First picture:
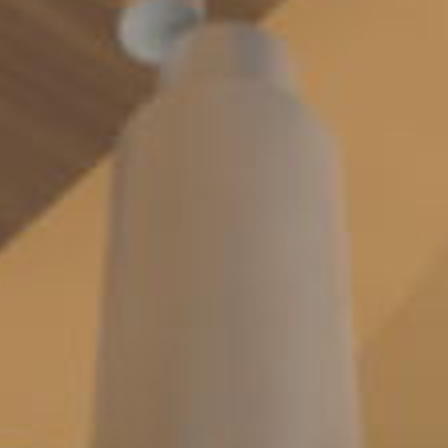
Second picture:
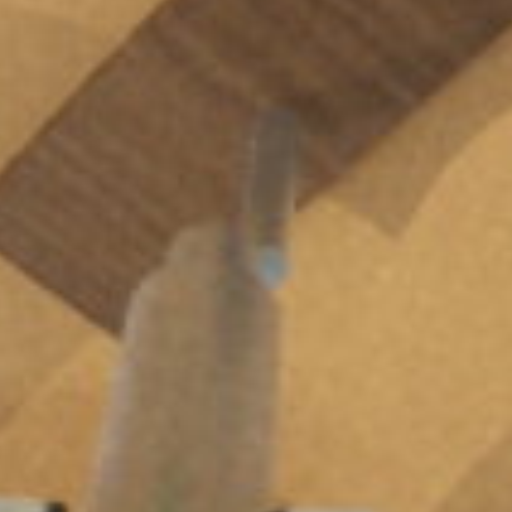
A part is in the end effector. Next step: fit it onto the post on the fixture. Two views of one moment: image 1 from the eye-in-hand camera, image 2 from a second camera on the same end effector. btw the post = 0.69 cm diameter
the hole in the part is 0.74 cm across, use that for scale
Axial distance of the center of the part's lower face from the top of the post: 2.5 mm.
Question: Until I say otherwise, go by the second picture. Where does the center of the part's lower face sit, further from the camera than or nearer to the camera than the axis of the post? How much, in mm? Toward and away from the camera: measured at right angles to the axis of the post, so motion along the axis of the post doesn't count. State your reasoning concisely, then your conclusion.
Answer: The second picture: leading end at (214, 260), post at (260, 267)
The first picture: leading end at (227, 74), post at (161, 30)
Let g be the gap along the axis, d the offset away from the second picture's camera, and s the offset to the right in the second picture
s ≈ -5.6 mm
In the second picture it looks -0.1 mm out along the axis: 0.61 g + 0.79 d + 0.02 s = -0.1
In the first picture it looks 3.5 mm out along the axis: 0.61 g - 0.79 d - 0.07 s = 3.5
Solving: g = 2.6 mm, d = -2.0 mm
So: Nearer, 2.0 mm
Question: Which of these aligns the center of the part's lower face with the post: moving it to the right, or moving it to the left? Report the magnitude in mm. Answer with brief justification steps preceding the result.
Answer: Leading end at (214, 260), post at (260, 267)
Gap along the axis ≈ 2.5 mm
Pushed straight on, it lands at (216, 248)
Its miss has a component of 46.4 px to the left
Scale that way ≈ 8.32 px/mm
Offset = 46.4 / 8.32 = 5.6 mm
So: Right, 5.6 mm
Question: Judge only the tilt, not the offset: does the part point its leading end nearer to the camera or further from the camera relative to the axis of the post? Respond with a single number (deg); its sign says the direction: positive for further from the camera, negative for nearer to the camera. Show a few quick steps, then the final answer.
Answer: Leading end at (214, 260)
30 mm back along its center line: (189, 443)
If it were straight, that would be at (182, 441)
The difference has a component of 1.0 px further from the camera
At about 6.91 px/mm, that's 1.0 / 6.91 = 0.1 mm
Its back end leans asin(0.1 / 30) = 0° that way
So: 0
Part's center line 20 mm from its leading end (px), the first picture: (226, 247)
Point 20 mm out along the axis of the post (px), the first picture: (158, 199)
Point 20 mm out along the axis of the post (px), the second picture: (246, 379)
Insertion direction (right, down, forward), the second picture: [0.08, -0.53, 0.85]
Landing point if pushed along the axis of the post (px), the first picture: (226, 55)
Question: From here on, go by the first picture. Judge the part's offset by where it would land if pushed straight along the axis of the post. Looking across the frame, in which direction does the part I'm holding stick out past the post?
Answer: To the right.
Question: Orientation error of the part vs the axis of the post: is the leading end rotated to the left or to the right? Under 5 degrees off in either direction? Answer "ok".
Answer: ok
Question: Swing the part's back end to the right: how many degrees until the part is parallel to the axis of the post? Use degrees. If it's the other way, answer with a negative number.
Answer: 1
